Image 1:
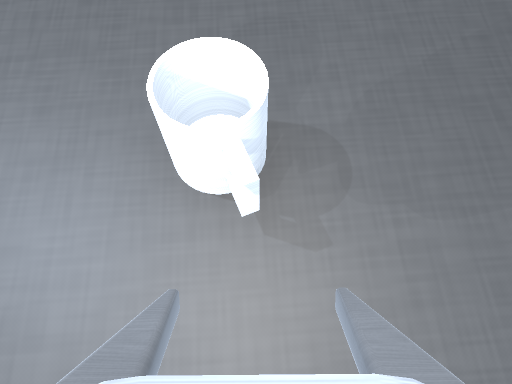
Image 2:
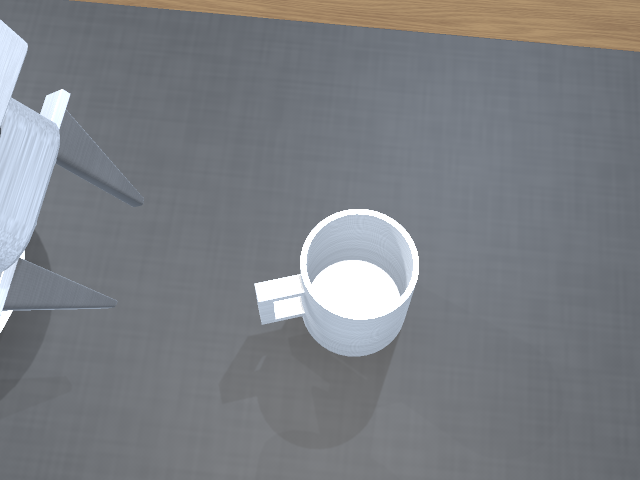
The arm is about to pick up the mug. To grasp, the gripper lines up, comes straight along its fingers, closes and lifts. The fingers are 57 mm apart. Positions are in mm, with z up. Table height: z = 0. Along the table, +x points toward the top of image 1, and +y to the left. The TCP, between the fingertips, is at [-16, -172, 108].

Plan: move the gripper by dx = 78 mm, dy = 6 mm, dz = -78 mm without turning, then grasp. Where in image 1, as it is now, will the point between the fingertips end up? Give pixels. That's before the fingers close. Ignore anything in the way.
[247, 195]

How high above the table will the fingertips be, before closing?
30 mm

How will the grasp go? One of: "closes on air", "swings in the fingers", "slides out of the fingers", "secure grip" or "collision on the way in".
secure grip

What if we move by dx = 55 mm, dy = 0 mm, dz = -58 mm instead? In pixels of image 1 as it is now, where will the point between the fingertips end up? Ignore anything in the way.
[257, 217]

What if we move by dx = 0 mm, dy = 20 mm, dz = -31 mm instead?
[210, 312]

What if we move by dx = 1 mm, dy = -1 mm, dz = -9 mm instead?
[260, 301]

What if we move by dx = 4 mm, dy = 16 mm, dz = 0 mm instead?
[212, 287]

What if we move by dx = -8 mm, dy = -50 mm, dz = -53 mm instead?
[362, 335]

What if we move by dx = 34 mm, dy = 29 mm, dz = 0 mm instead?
[185, 212]

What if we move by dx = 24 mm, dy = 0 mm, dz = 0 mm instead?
[257, 237]
